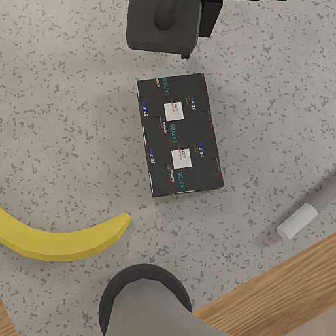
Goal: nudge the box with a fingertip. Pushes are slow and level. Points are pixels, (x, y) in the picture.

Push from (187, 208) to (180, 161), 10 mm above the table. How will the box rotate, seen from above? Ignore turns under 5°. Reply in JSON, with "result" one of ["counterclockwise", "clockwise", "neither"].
{"result": "neither"}
